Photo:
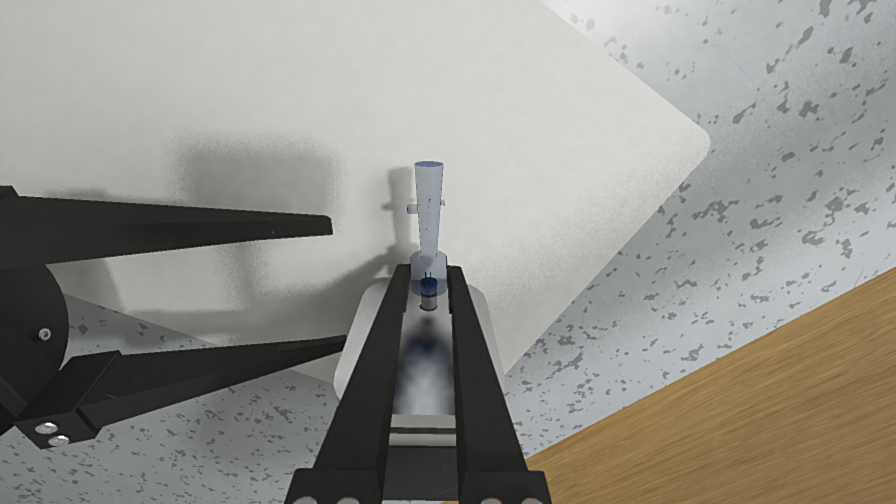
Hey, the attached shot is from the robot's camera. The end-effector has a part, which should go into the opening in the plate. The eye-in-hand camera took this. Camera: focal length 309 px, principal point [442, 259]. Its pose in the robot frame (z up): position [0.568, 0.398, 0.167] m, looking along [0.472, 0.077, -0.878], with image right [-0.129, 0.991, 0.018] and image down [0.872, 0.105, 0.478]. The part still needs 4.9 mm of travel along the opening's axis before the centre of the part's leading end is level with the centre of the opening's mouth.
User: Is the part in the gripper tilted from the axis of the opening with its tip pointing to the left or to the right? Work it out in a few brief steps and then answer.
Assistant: Tip at [428, 304]
50 mm back along its center line: [428, 211]
If it were straight, that would be at [432, 212]
The difference has a component of 3.6 px to the left
At about 2.3 px/mm, that's 3.6 / 2.3 = 1.6 mm
Its rear end leans asin(1.6 / 50) = 2° that way, so its tip points to the right
Final answer: Right
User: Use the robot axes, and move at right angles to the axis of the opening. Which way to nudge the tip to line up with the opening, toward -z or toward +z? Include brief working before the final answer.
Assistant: Move to the right ≈ -0.3 mm, along [-0.08, 1.00, 0.00]
Move away from the viewer ≈ 5.9 mm, along [0.00, 0.00, -1.00]
z: -0.3 × 0.0 + 5.9 × -1.0 = -5.9 mm
Final answer: -z
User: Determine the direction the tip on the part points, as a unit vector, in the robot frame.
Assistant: [0.99, 0.11, 0.00]
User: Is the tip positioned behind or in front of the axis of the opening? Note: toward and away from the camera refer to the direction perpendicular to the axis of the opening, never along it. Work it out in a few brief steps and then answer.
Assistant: Tip at [428, 304], opening at [428, 305]
Gap along the axis ≈ 4.9 mm
Pushed straight in, it lands at [428, 312]
Its miss has a component of 6.9 px toward the viewer
Scale that way ≈ 1.17 px/mm
Offset = 6.9 / 1.17 = 5.9 mm
Final answer: In front
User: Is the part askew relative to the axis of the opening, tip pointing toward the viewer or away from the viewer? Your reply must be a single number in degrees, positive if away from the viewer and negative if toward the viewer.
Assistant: 0
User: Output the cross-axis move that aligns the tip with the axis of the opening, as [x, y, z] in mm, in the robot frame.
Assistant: [0.0, -0.3, -5.9]
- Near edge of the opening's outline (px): [428, 311]
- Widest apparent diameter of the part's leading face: 15 px
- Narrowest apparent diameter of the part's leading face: 9 px
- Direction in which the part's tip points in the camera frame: [-0.02, 0.88, 0.47]
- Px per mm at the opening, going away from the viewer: 1.1
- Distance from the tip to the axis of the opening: 5.9 mm
